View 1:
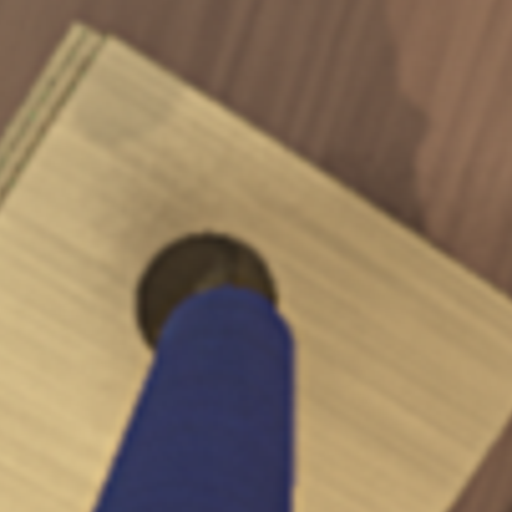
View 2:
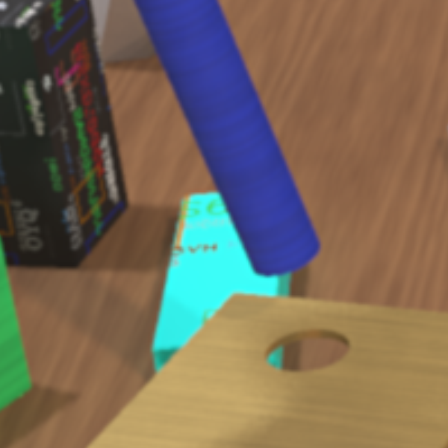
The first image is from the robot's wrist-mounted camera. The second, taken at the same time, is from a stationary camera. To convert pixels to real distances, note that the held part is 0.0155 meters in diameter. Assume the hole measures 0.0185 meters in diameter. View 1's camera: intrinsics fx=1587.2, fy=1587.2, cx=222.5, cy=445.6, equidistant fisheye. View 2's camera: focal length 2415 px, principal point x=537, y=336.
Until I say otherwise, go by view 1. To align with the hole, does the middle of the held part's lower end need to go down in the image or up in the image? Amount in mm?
Up, 0.9 mm

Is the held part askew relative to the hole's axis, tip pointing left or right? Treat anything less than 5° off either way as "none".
Right
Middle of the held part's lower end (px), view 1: x=228, y=355
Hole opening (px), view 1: x=206, y=304
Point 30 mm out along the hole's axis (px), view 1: x=253, y=360
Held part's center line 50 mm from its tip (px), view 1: x=199, y=496
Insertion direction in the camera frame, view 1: [-0.18, -0.29, 0.94]
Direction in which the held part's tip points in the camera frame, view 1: [0.05, -0.28, 0.96]
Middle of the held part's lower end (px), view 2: x=286, y=256
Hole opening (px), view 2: x=307, y=350
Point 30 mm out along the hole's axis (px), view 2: x=289, y=226
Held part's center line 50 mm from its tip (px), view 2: x=197, y=51
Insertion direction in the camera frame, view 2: [0.08, 0.87, 0.48]
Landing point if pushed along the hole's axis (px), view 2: x=301, y=353
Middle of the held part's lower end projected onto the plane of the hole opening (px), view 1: x=194, y=311

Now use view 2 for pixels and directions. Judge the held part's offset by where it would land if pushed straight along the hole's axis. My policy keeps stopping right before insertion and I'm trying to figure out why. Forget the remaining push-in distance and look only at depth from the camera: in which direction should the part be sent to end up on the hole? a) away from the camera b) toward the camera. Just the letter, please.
a

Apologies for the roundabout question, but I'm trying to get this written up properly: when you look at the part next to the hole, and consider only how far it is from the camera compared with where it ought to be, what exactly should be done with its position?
Move it farther from the camera
